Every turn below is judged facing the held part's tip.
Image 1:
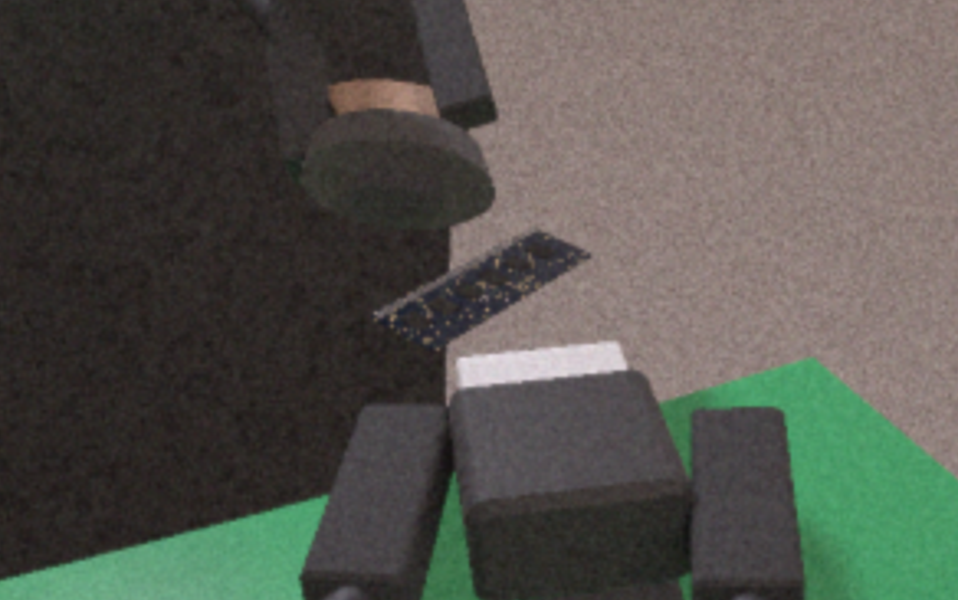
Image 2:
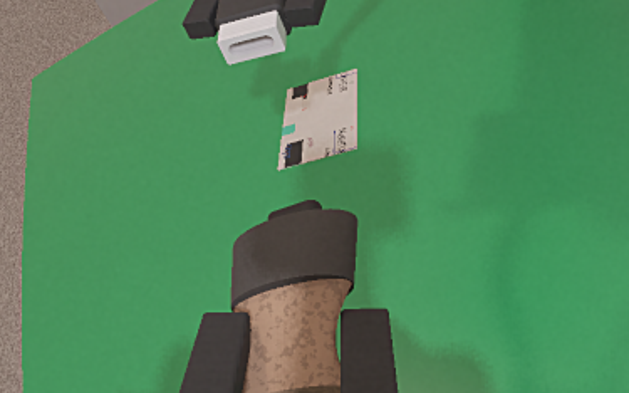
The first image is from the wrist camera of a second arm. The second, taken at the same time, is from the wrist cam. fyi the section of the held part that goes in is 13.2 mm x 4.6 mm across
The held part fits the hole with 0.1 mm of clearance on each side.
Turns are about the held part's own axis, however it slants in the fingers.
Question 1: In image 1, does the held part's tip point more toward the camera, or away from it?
toward
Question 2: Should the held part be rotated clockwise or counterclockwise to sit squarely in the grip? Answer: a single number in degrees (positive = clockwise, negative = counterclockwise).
-26
